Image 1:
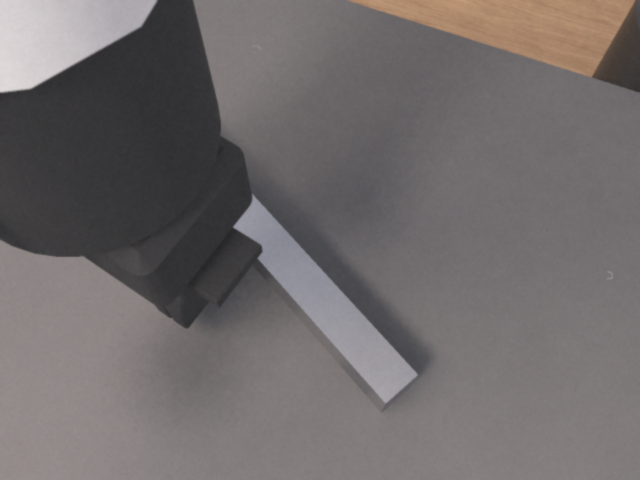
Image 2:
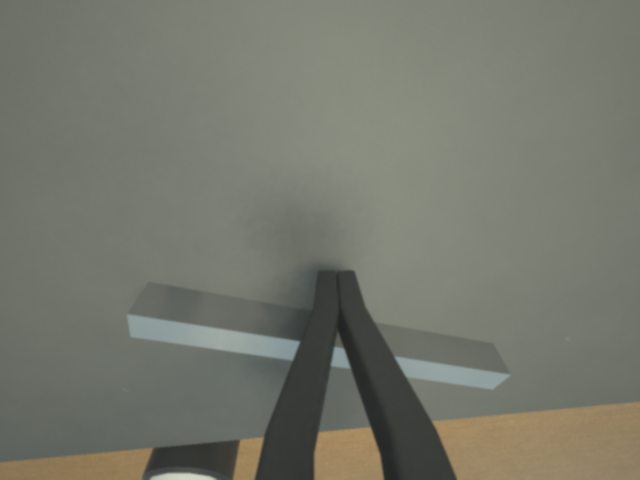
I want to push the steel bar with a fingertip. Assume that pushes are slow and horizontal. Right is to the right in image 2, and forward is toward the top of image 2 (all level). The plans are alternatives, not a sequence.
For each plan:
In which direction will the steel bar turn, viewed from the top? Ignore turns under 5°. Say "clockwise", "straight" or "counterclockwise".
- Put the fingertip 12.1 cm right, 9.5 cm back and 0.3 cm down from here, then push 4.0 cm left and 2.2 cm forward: straight
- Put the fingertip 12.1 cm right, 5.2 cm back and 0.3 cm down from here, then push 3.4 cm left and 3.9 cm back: clockwise
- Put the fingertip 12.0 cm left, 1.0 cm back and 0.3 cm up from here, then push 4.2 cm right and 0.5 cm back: straight
